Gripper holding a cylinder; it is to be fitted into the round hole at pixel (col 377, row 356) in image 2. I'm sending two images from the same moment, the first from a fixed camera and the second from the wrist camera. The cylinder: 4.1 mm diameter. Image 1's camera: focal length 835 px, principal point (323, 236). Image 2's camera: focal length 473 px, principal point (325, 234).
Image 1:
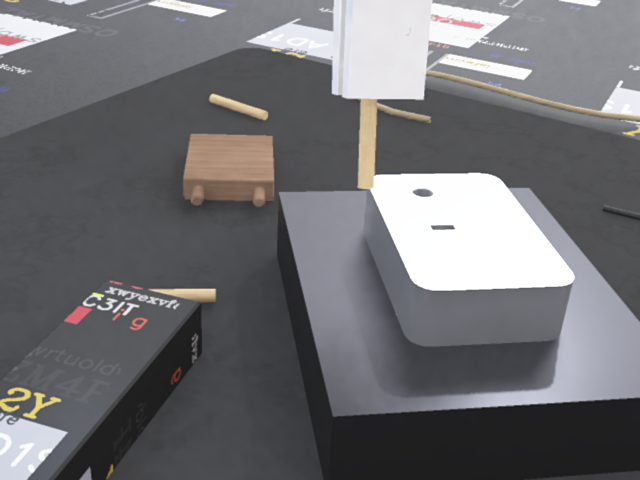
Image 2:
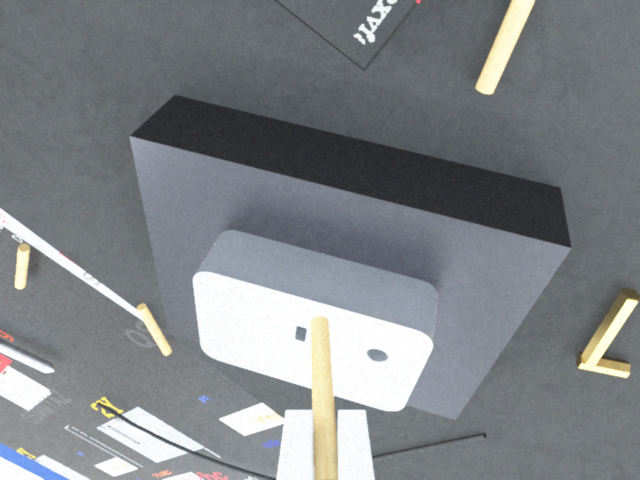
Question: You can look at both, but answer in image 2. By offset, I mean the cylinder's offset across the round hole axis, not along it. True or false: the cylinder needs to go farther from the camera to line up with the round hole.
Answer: True

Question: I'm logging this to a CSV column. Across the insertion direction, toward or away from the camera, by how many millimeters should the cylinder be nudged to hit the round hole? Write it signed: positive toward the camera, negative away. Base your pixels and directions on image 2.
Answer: -20

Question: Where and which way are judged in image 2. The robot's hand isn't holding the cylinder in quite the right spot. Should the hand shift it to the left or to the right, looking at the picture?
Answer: It should shift it to the right.

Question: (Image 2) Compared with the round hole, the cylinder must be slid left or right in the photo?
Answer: Right

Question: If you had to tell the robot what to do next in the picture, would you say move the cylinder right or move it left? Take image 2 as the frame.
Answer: I'd say move it right.

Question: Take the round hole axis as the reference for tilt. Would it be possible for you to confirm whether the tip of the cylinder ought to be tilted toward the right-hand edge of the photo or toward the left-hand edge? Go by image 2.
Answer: It ought to be tilted toward the right-hand edge.

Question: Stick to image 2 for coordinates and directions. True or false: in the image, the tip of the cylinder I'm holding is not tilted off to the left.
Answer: False

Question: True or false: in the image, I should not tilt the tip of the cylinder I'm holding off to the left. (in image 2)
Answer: True
